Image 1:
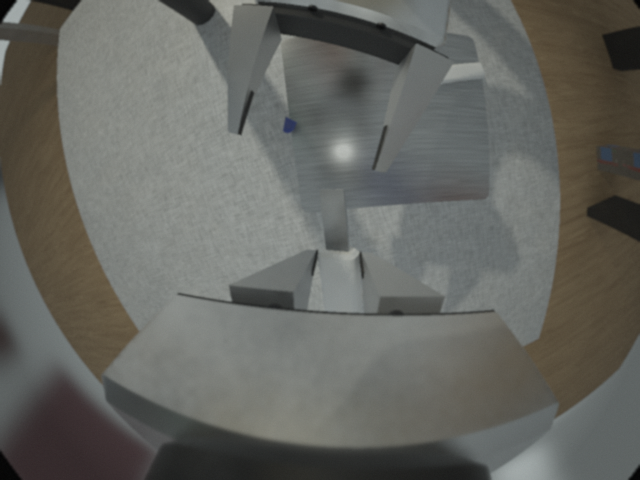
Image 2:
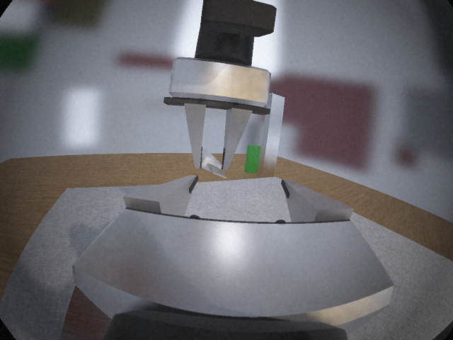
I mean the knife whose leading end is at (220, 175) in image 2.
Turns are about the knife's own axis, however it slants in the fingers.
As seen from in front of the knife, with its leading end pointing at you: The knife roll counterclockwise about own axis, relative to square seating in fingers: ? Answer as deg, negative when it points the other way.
-21.4
